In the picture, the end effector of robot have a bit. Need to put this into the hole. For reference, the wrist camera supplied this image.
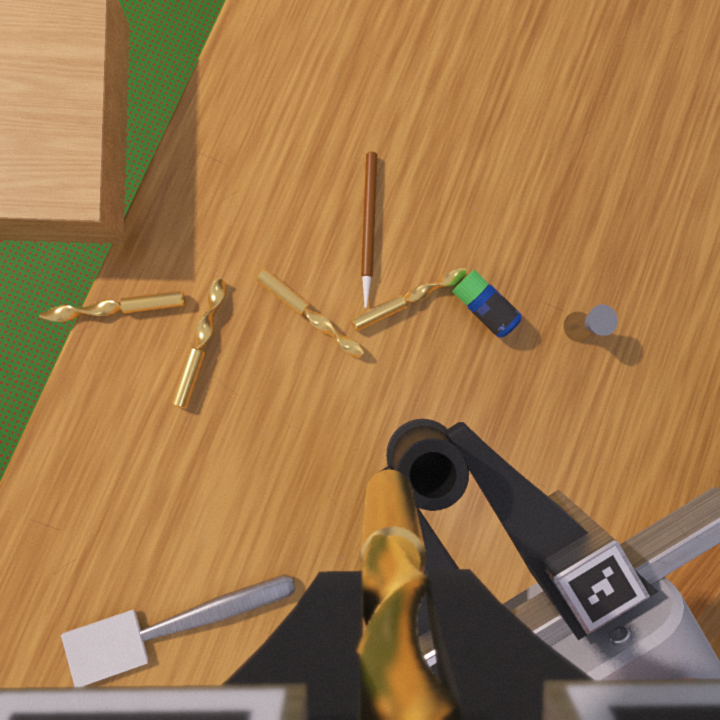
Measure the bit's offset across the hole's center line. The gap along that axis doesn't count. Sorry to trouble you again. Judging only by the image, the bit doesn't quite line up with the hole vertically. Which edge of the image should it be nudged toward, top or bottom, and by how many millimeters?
Top, 0.8 mm
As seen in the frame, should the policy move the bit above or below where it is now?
Above
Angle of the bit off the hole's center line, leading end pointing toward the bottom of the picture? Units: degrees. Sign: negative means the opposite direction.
-1
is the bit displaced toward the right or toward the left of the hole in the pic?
toward the left
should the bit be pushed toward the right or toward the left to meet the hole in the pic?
toward the right
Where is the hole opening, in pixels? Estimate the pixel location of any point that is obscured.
(432, 475)
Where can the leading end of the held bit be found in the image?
(389, 491)
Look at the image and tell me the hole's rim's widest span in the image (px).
47
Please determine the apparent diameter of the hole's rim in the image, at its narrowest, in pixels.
46
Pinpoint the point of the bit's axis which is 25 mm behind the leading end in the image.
(391, 535)
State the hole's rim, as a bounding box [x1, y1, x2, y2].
[409, 452, 456, 498]
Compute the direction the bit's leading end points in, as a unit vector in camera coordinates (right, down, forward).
[0.03, -0.04, 1.00]
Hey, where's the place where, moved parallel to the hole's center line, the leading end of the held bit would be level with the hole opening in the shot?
(387, 478)
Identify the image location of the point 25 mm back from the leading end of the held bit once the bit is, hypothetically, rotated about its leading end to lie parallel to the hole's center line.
(394, 531)
